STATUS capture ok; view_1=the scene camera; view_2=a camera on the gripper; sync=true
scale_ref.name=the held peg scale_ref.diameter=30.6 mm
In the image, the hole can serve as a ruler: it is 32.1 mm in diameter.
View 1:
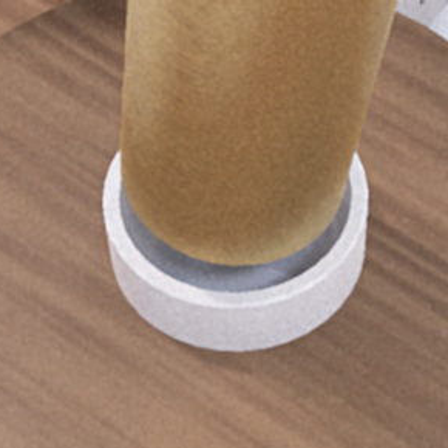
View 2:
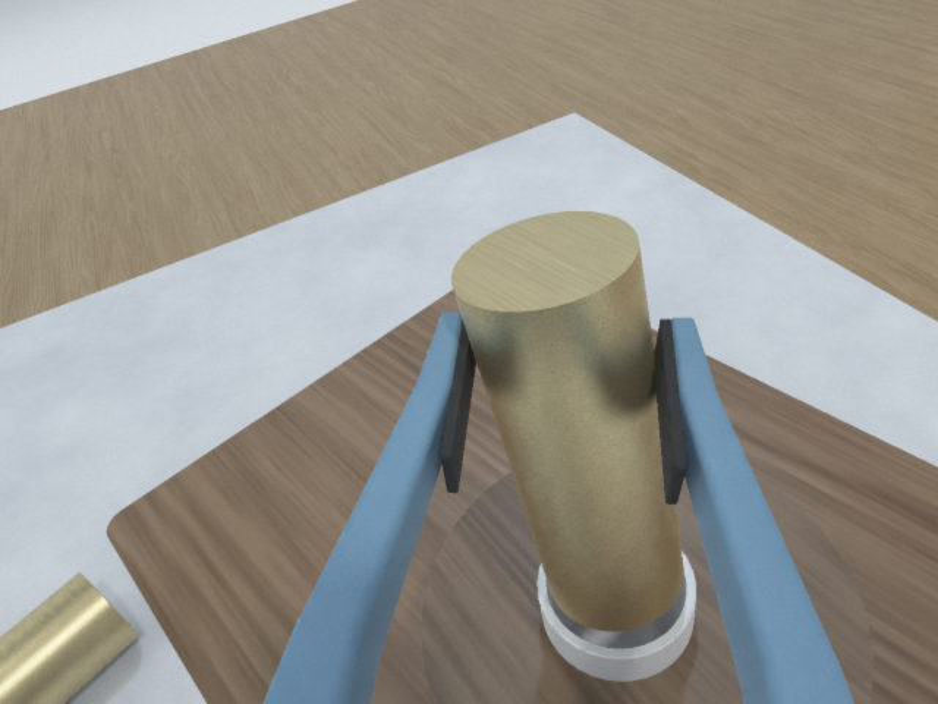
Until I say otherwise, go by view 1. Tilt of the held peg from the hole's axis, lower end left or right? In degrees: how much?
Left, 7°

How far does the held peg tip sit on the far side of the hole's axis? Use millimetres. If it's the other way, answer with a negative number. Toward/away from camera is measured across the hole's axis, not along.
0.4

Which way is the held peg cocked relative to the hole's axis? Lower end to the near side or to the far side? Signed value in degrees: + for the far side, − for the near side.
4

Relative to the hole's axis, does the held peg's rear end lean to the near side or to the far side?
Near side
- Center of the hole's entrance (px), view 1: (235, 194)
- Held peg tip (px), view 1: (233, 166)
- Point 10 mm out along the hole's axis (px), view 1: (232, 148)
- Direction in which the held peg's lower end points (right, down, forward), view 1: [-0.10, 0.40, 0.91]
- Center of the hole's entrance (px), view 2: (615, 581)
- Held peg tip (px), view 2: (614, 570)
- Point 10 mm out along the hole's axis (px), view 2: (613, 558)
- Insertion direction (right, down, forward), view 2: [0.16, 0.73, 0.67]
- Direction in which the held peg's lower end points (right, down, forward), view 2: [0.25, 0.78, 0.57]
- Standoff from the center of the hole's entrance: 5.6 mm
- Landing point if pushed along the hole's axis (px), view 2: (615, 583)
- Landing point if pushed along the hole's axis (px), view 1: (234, 191)
